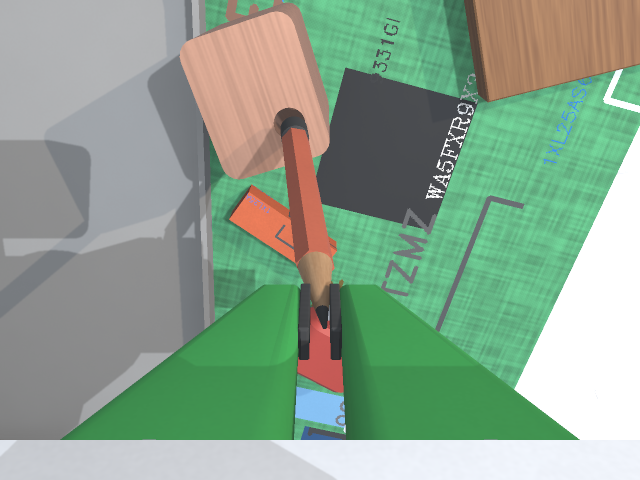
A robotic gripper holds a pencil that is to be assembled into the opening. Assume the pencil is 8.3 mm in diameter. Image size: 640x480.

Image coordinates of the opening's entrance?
(289, 123)

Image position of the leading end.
(293, 128)

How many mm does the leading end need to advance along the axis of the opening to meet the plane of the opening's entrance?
Hard to tell from nearly end-on: roughly 0 to 14 mm. A side view would help.

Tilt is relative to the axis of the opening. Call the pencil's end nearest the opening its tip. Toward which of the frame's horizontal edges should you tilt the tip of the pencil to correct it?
Toward the bottom edge

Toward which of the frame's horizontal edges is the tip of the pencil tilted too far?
Toward the top edge

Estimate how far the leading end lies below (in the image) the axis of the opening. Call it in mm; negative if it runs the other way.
0

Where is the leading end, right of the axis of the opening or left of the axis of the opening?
Right

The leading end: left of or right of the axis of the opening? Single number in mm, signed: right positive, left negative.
2

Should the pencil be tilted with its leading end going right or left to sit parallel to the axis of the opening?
Right

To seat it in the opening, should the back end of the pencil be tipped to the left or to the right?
left

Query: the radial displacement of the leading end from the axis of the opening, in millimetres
2 mm

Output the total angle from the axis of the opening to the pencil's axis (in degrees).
11°
